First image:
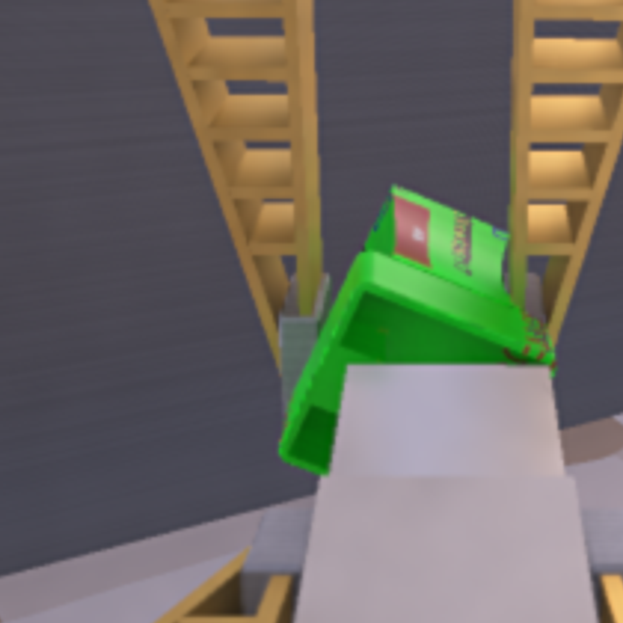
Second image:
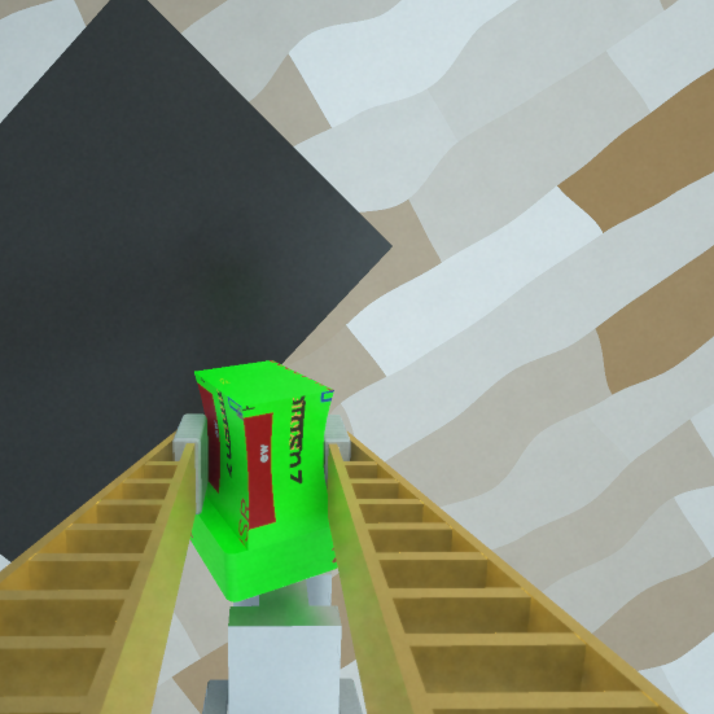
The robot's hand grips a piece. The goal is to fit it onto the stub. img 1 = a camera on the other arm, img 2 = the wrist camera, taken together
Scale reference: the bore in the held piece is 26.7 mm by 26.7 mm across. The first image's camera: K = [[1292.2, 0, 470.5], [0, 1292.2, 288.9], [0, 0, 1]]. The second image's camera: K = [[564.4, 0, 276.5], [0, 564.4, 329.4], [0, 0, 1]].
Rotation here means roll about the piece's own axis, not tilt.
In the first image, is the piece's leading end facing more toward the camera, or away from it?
Toward
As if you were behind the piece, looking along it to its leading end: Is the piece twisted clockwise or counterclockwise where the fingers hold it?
Counterclockwise
